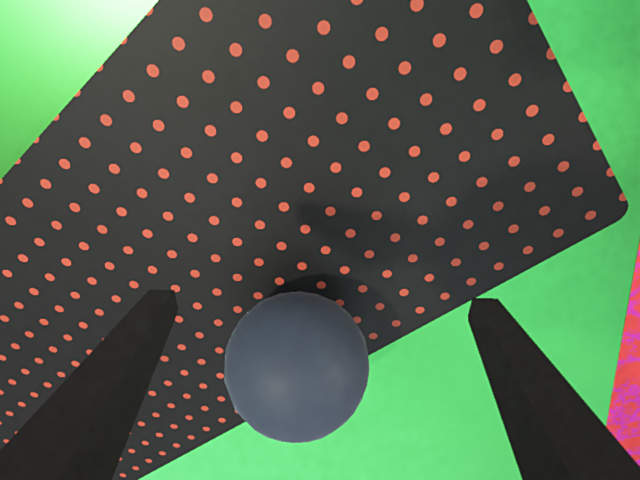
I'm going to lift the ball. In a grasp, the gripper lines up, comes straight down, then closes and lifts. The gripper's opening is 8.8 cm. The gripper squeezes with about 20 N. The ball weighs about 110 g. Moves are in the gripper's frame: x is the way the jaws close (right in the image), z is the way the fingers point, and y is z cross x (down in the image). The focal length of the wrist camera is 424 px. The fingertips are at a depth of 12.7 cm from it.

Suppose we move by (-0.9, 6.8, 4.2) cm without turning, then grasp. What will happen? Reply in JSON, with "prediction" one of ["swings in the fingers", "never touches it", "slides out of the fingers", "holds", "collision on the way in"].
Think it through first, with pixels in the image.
Open fingertips: (209, 353) and (397, 358)
Their height above the table: 4.1 cm
Way in: clear.
The fingers overlap it by 2.9 cm from their tips.
Width at the pads: 6.6 cm
Once gripped, the pads press on it about 15° from head-on.
Weight: about 110 g
Center of mass: (297, 363), 1.2 cm horizontally from the middle of where it's gripped
The pads can hold that.
Answer: {"prediction": "holds"}

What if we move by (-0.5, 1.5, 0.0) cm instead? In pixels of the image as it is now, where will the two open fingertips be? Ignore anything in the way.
(167, 334) and (444, 341)

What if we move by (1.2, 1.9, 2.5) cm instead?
(238, 295) and (473, 301)

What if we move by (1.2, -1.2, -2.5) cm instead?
(188, 328) and (563, 338)

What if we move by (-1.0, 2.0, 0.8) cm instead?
(164, 330) and (422, 337)
